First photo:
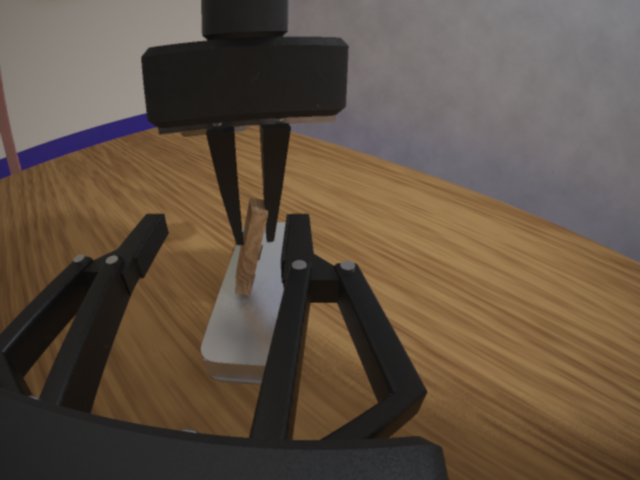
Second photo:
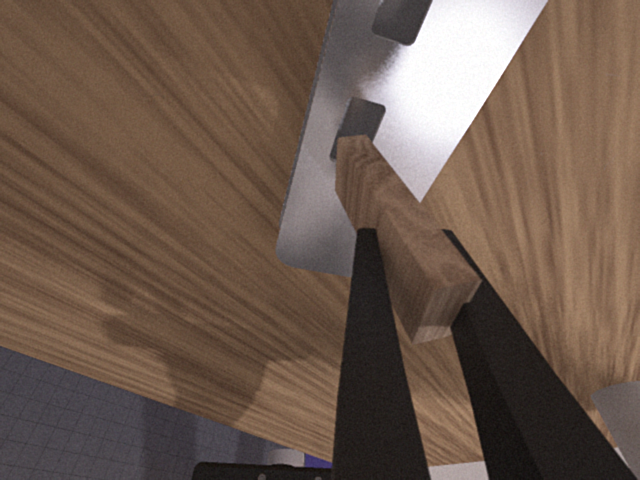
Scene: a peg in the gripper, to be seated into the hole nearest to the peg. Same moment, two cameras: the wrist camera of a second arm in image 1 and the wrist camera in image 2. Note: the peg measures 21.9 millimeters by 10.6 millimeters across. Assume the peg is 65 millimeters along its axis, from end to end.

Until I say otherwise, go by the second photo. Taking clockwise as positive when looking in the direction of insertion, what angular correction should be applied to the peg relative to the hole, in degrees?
14°

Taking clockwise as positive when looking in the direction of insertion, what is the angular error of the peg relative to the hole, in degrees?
-14°

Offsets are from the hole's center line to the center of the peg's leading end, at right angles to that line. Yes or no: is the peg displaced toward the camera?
No

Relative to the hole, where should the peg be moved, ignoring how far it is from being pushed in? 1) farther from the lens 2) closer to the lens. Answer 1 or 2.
2

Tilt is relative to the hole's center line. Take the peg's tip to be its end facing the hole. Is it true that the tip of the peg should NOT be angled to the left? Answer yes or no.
yes

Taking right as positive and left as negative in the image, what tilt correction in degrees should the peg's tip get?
15°

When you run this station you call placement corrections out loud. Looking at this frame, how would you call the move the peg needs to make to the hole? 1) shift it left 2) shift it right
2

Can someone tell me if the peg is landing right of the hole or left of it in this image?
It's landing left of it.
